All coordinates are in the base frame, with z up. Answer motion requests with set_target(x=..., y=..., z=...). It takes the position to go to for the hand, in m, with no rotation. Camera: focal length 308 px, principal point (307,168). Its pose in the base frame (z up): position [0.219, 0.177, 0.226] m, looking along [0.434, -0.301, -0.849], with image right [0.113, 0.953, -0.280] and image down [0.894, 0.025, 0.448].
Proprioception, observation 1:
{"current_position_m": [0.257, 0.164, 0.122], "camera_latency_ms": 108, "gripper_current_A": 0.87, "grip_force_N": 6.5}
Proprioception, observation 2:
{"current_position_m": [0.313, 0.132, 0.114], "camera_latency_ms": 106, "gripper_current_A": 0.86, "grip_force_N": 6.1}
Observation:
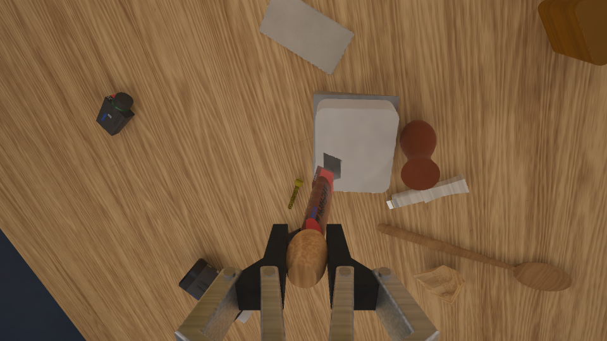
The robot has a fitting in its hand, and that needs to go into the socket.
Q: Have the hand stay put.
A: set_target(x=0.313, y=0.132, z=0.114)

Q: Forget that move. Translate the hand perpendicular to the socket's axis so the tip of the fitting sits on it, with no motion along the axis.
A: set_target(x=0.318, y=0.135, z=0.113)

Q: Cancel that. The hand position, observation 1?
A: [0.257, 0.164, 0.122]
